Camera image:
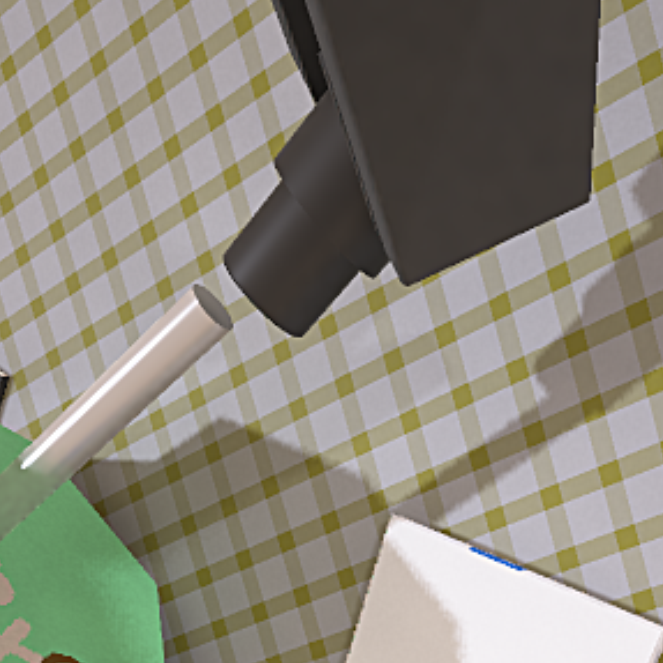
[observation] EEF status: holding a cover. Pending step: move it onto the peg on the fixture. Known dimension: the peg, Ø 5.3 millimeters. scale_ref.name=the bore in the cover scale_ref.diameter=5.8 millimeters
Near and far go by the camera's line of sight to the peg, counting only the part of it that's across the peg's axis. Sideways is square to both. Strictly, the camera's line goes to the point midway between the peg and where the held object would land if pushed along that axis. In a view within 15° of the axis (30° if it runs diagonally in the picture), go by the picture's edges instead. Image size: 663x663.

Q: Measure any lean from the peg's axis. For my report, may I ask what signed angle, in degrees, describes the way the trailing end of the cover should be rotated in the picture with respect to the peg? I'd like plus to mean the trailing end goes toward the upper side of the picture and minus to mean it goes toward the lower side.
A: -6°

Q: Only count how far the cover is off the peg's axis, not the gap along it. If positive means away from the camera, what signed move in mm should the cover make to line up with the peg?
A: -3 mm

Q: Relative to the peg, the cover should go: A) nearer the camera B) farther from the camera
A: A

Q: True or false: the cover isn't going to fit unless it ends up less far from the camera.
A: True

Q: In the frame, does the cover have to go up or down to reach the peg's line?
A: It has to go up in the frame.
